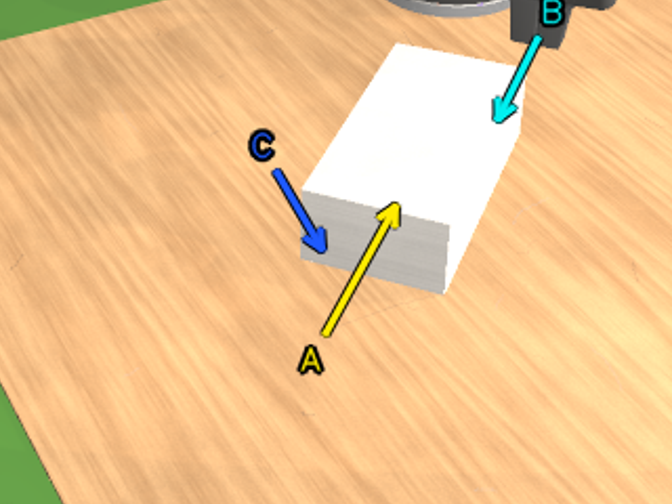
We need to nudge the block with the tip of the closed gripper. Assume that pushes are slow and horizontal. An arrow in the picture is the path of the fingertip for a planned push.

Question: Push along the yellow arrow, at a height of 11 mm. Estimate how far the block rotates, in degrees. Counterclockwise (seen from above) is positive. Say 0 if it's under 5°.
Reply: 0
